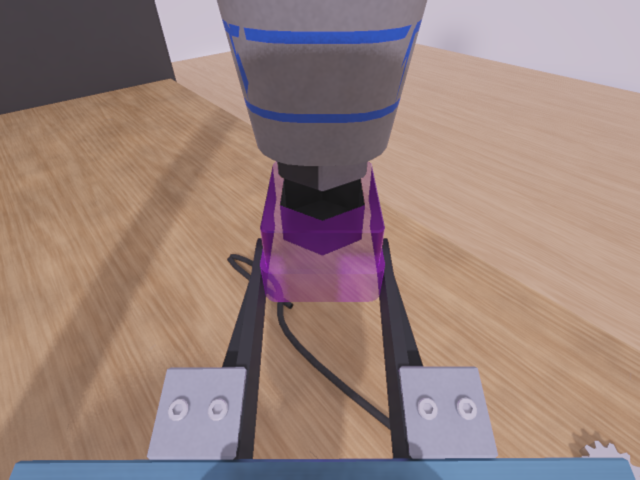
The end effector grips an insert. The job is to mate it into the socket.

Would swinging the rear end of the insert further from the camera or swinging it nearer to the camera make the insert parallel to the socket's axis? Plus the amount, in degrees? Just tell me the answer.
0.1° further
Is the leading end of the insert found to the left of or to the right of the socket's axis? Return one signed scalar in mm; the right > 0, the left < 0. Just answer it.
0.0
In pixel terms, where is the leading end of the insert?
(322, 165)
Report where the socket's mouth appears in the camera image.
(322, 191)
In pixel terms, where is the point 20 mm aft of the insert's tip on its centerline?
(322, 82)
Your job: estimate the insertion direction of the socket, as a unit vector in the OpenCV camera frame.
[0.00, 0.74, 0.67]
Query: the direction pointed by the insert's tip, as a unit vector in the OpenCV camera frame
[0.00, 0.74, 0.68]
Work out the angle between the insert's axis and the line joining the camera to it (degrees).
59.5
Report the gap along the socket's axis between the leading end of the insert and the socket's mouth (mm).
7.7
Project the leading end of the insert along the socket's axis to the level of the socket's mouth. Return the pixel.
(322, 190)
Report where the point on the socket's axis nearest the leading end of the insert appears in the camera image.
(322, 165)
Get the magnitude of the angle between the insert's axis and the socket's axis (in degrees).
0.1
